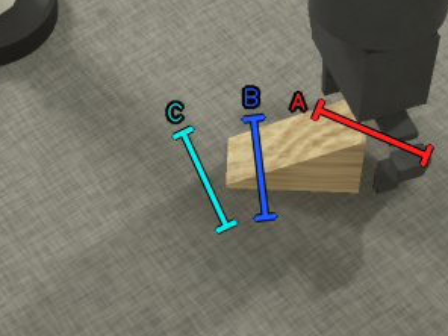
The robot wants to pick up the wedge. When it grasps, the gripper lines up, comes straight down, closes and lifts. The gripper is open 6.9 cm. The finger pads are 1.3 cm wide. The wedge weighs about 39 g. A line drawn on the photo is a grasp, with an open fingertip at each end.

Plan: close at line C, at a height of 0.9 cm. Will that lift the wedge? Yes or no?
No
